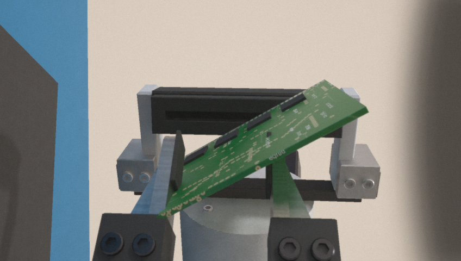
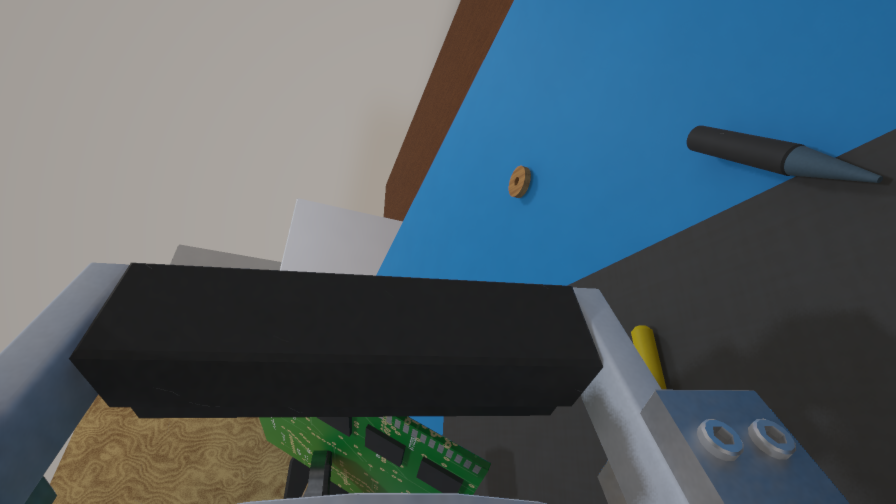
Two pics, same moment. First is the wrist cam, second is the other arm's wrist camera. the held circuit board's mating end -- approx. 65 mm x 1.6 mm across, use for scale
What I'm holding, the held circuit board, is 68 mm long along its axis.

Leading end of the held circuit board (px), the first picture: (253, 120)
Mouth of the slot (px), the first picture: (246, 117)
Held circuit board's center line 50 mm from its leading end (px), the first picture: (249, 153)
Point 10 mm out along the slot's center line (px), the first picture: (245, 122)
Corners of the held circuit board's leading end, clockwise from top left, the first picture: (188, 154), (321, 80), (323, 84), (190, 157)
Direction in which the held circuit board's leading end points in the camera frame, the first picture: [0.07, -0.22, 0.97]
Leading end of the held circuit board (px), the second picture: (348, 386)
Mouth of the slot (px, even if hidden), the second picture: (364, 380)
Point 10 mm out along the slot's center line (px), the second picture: (363, 402)
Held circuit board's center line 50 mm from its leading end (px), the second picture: (349, 470)
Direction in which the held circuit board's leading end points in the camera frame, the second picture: [0.16, -0.72, -0.68]
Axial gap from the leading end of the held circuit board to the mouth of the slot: 0.06 cm
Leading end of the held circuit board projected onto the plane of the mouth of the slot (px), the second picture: (348, 385)
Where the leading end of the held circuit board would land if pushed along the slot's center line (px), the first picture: (253, 120)

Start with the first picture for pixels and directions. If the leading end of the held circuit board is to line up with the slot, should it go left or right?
Left

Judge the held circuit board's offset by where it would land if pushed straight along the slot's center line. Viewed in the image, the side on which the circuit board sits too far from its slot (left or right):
Right

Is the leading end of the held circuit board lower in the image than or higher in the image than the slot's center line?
Lower

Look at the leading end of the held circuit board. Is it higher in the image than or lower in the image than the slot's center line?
Lower

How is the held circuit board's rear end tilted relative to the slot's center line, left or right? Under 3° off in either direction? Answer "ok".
ok

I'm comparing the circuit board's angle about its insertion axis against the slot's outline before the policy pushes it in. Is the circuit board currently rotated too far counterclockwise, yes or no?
Yes.

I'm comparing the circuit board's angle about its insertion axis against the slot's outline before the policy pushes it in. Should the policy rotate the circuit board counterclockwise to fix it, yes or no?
No.

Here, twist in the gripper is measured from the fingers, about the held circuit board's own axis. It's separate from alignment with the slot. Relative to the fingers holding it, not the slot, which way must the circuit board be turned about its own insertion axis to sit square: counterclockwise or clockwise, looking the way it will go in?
Clockwise
